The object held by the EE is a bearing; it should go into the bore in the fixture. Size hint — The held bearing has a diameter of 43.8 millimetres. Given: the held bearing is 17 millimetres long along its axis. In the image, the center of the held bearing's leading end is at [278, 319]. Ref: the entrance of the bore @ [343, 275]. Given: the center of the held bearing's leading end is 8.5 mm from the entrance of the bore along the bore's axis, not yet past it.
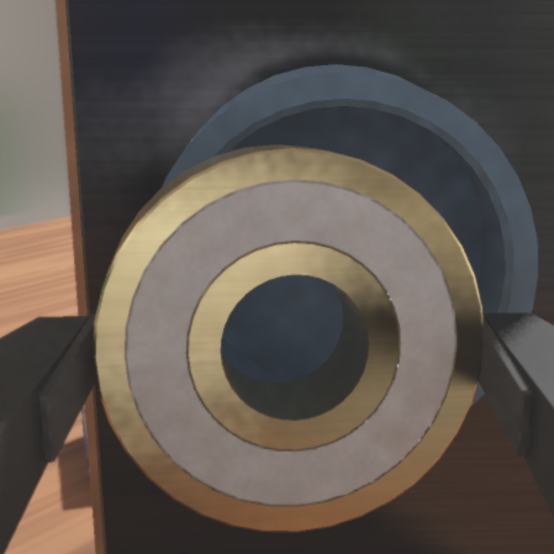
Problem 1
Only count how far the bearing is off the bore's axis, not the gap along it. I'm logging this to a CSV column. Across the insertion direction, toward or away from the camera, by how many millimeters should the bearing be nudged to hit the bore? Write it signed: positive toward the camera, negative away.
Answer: 2.8

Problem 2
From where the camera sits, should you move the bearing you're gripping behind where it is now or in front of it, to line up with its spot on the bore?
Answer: In front

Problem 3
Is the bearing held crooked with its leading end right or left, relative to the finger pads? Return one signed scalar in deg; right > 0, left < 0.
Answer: -7.0

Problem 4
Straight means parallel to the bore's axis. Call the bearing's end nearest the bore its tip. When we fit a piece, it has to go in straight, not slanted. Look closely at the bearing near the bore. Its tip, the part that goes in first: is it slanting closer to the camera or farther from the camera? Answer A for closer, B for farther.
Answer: B

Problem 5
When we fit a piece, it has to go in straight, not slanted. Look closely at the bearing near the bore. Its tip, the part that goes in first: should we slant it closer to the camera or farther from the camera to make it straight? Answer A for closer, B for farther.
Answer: A

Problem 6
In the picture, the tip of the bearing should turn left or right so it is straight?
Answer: right

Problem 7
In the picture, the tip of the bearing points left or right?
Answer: left
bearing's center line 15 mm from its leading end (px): [293, 345]
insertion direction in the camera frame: [-0.05, -0.29, 0.95]
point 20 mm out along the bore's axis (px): [352, 318]
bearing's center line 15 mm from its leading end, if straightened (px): [277, 358]
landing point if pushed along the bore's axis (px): [278, 301]
